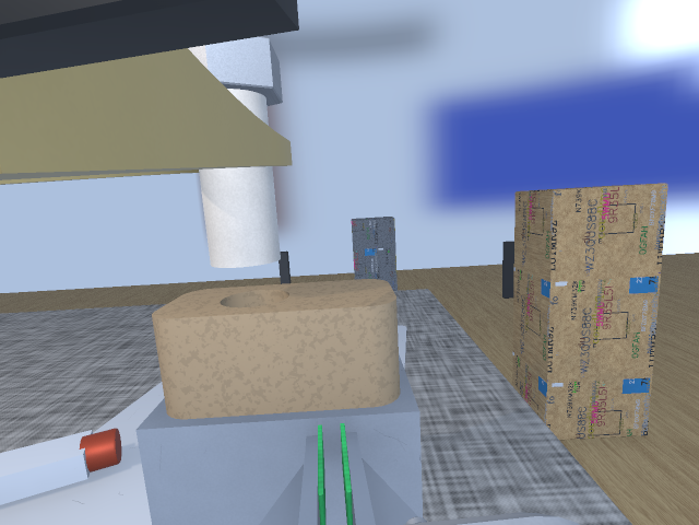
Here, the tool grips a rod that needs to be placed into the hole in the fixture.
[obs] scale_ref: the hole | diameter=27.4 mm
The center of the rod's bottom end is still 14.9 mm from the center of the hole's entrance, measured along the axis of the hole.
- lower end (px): (246, 261)
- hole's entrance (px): (255, 297)
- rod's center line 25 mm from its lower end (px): (239, 197)
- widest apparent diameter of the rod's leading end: 70 px
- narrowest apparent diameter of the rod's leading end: 10 px
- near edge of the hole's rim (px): (256, 306)
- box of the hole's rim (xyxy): [220, 289, 289, 307]
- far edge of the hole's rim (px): (254, 290)
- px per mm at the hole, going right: 2.6
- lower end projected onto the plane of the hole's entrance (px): (250, 297)
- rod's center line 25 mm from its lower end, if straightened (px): (239, 197)
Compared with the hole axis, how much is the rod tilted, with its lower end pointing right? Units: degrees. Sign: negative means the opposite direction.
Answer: 0
